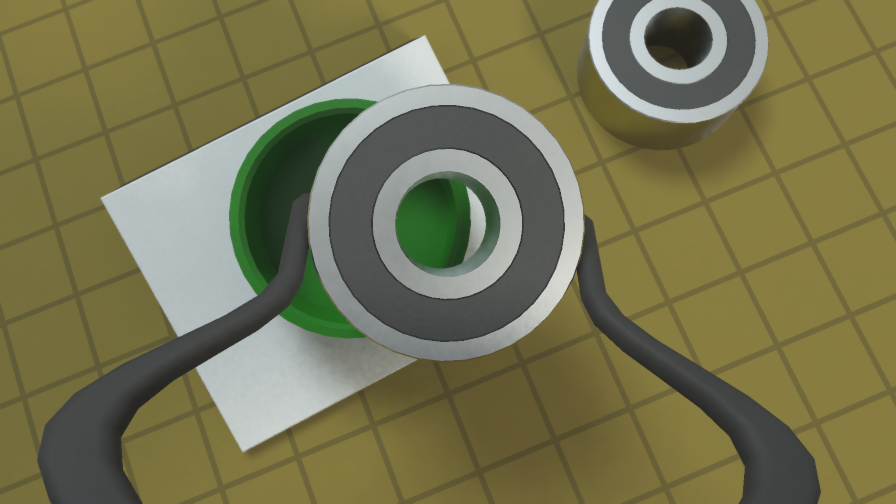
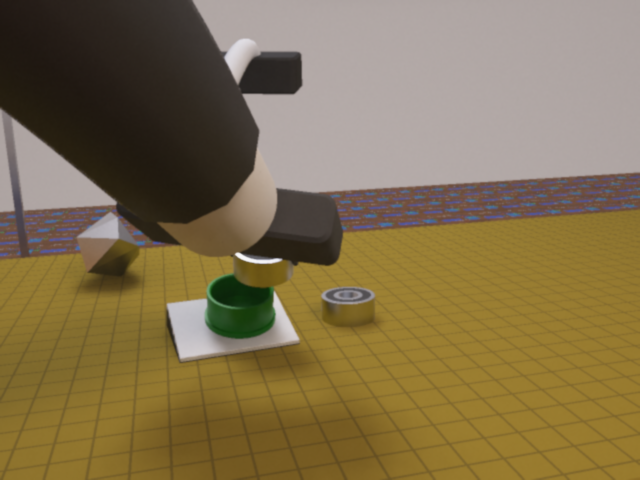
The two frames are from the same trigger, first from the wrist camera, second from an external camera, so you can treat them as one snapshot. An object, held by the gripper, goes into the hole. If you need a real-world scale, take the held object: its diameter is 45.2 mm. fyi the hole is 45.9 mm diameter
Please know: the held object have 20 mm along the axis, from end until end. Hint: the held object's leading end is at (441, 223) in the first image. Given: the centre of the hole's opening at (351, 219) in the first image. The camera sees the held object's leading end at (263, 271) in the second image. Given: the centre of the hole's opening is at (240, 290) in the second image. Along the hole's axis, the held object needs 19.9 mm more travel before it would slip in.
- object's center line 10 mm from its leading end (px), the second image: (263, 260)
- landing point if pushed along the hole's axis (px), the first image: (433, 223)
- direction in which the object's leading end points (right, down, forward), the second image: [-0.05, 0.89, 0.46]
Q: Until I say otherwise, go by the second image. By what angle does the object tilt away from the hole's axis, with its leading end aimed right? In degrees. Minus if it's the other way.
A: +1
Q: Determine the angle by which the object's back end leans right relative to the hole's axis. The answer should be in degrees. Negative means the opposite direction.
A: -1
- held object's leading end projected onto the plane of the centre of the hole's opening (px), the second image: (262, 293)
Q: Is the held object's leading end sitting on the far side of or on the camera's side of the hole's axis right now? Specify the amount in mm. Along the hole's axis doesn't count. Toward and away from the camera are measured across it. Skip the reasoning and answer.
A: camera's side, 4.7 mm
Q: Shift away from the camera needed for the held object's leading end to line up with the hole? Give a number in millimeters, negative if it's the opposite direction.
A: +4.7
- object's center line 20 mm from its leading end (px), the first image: (447, 224)
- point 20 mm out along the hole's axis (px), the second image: (240, 267)
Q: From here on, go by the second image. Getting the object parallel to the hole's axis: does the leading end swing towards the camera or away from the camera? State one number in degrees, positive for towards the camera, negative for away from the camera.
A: 0
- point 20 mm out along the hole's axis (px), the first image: (347, 219)
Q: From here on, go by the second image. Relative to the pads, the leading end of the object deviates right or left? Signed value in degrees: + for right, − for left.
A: 0
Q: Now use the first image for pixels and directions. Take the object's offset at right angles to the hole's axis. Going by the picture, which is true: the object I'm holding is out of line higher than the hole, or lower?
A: lower
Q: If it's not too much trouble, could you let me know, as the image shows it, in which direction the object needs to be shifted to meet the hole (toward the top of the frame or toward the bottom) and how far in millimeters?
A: Toward the top of the frame, 0.8 mm
